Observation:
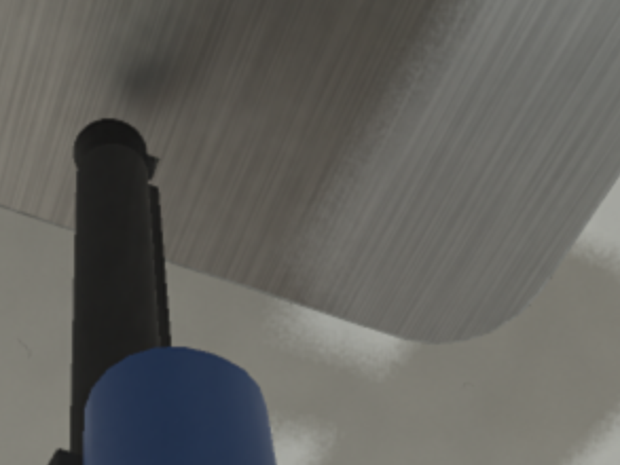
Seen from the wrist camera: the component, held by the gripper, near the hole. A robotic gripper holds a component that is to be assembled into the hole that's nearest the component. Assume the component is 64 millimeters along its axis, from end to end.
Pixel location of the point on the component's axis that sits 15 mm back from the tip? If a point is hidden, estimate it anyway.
[113, 258]

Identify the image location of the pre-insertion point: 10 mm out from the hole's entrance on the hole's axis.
[101, 198]

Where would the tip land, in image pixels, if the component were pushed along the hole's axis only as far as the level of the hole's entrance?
[121, 127]

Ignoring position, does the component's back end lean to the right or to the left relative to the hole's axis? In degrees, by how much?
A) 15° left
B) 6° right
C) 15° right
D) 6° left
B

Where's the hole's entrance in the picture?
[110, 154]

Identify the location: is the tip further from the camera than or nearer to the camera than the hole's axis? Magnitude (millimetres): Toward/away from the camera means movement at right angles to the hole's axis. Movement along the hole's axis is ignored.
3.2 mm nearer

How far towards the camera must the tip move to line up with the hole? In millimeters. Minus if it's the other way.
-3.2

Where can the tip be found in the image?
[112, 177]

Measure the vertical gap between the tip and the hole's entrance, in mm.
11.5

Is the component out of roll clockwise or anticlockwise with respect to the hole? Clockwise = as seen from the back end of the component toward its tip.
clockwise
